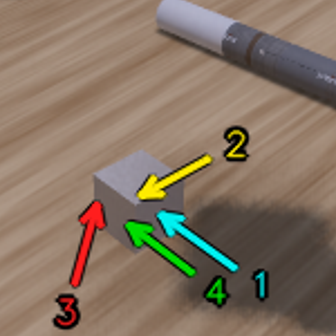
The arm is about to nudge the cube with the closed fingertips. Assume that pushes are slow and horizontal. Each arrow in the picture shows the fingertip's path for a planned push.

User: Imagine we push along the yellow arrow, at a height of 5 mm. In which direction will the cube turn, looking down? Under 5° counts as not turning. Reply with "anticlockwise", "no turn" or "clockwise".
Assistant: anticlockwise
